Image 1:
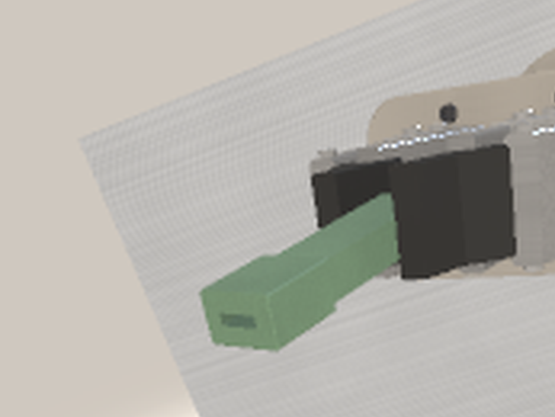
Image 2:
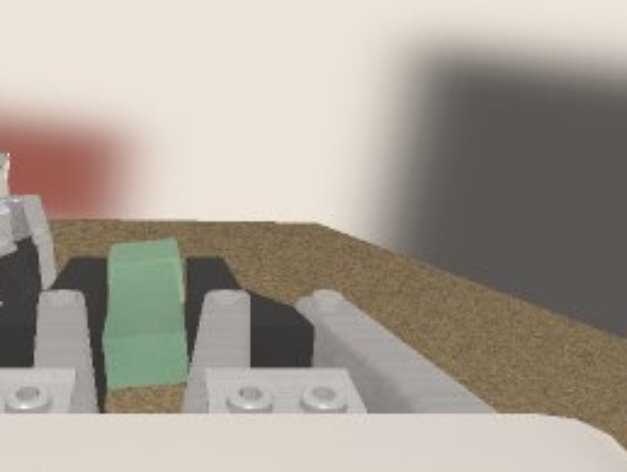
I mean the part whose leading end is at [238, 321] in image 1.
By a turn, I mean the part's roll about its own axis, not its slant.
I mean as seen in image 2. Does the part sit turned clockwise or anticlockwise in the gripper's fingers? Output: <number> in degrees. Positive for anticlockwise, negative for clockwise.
+5
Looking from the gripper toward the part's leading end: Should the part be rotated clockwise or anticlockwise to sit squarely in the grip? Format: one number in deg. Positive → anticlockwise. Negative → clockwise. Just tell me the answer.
-5
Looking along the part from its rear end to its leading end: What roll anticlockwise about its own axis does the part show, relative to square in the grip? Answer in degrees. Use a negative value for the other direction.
+5
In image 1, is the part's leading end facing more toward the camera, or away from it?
Toward
